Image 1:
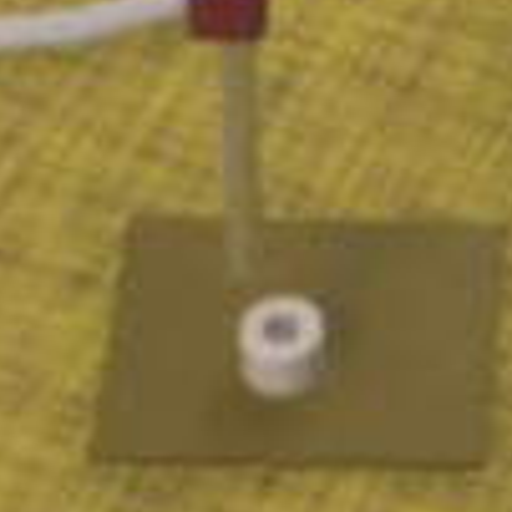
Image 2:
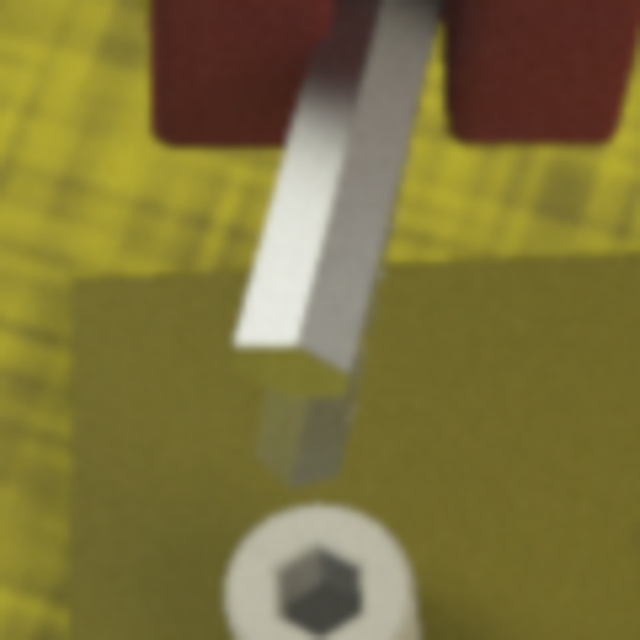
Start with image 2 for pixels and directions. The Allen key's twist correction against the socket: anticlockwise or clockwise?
The twist correction is anticlockwise.
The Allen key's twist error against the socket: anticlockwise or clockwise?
The twist error is clockwise.
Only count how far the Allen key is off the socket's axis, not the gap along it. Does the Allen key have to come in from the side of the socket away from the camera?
Yes
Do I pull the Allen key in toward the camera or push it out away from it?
Pull it in toward the camera, 3.8 mm.
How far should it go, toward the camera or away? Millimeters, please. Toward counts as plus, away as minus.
+3.8 mm
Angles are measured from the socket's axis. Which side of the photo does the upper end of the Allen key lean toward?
The right.
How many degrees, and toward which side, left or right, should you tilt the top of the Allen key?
8.0 degrees, left
